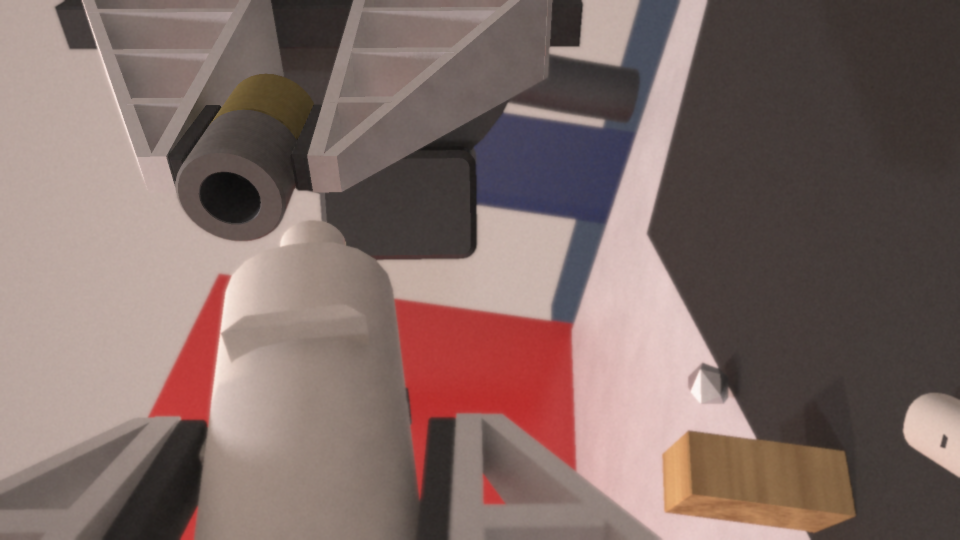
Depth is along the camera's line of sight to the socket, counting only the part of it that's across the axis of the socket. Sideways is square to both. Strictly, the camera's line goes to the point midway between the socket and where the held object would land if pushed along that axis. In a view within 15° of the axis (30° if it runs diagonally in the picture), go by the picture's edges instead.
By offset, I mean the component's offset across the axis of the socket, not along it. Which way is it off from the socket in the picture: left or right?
Right
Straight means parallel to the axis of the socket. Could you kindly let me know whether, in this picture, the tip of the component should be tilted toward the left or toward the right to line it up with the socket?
The tip should be tilted toward the right.
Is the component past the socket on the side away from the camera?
No
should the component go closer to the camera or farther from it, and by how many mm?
farther from the camera, 5.8 mm
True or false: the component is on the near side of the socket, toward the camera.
True
